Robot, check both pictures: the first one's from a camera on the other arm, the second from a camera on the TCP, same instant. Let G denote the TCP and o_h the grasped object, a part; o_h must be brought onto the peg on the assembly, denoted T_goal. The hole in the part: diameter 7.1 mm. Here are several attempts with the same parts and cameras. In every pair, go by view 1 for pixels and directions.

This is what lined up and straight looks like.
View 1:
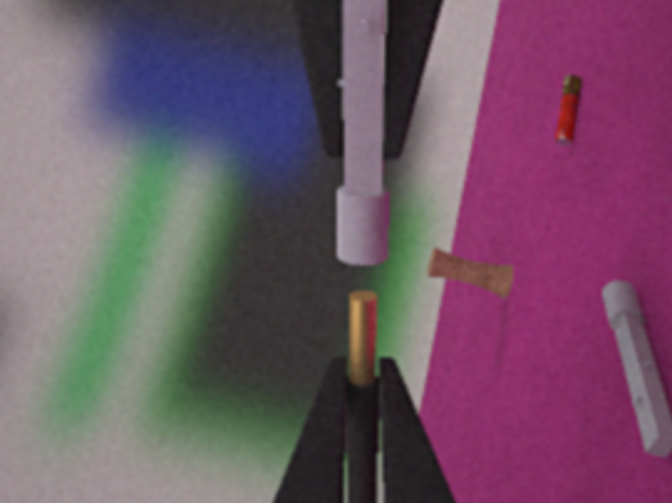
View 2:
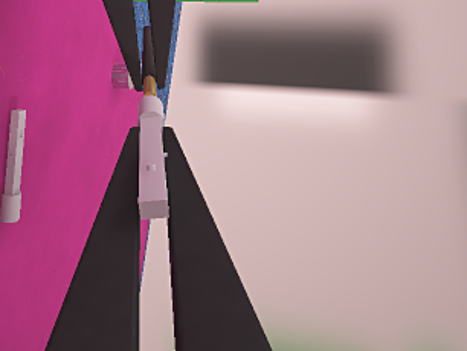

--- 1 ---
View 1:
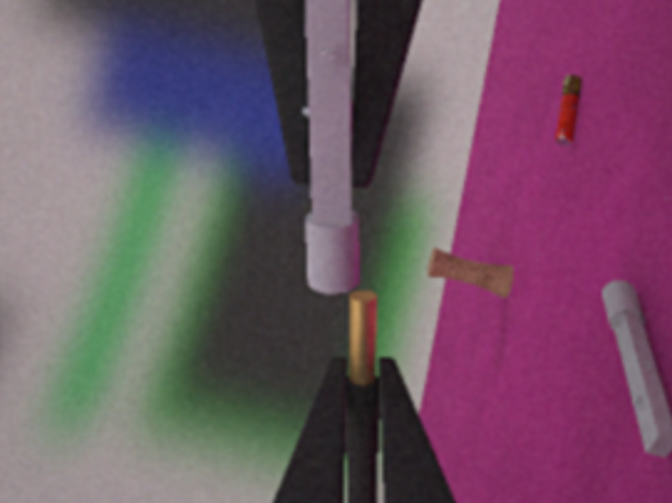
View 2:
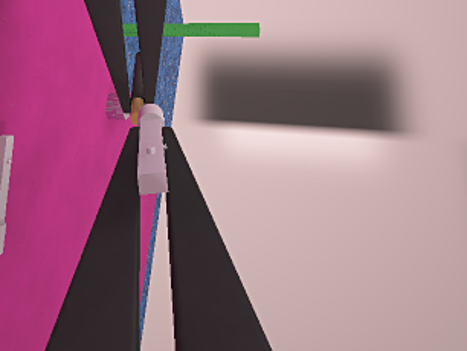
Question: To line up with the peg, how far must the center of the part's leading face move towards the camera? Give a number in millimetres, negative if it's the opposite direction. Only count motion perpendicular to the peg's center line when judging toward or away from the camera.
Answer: -2.5
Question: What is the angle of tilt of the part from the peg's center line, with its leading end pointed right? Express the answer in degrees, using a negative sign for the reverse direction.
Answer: +0.5
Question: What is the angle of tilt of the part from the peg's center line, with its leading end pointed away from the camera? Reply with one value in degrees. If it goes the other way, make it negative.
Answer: +5.3
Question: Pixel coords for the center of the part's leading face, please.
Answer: (333, 282)
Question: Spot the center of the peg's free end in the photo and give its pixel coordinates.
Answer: (363, 295)
